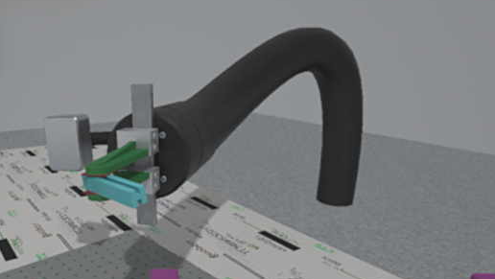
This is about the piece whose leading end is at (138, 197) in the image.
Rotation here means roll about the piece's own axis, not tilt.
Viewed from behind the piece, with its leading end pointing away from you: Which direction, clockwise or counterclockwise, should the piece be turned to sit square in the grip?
Counterclockwise
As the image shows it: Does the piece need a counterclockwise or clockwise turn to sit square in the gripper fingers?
Clockwise
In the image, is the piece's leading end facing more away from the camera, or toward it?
Toward
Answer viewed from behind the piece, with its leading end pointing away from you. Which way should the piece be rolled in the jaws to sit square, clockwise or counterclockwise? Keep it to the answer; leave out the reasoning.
Counterclockwise
